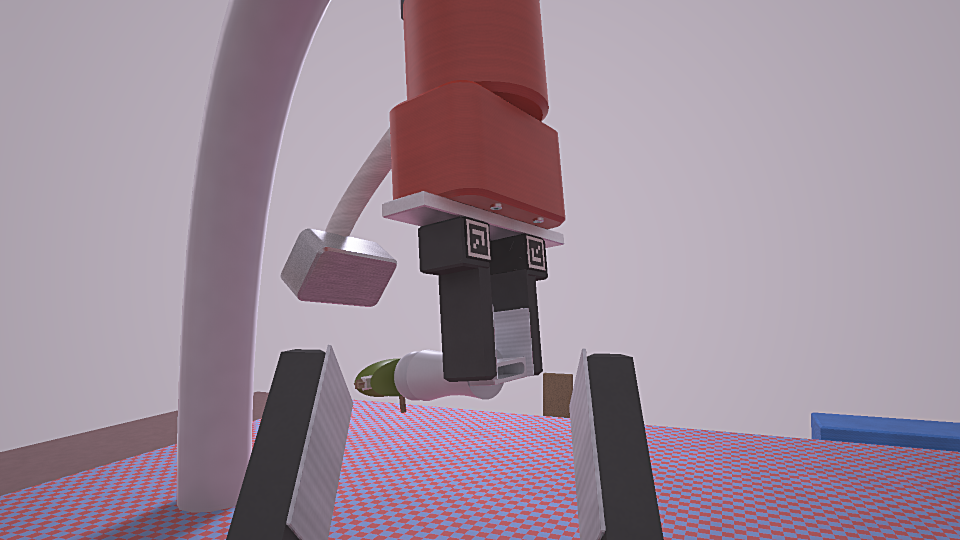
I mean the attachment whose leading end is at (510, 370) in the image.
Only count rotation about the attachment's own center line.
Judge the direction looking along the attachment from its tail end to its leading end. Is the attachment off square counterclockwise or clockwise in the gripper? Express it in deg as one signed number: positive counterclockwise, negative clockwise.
-4.8
